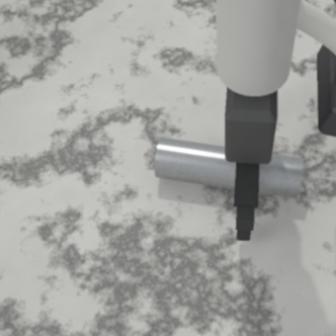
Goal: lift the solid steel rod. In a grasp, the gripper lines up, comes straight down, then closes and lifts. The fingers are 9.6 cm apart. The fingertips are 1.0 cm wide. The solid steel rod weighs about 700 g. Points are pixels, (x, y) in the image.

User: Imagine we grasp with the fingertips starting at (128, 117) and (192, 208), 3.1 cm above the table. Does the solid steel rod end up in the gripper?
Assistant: No
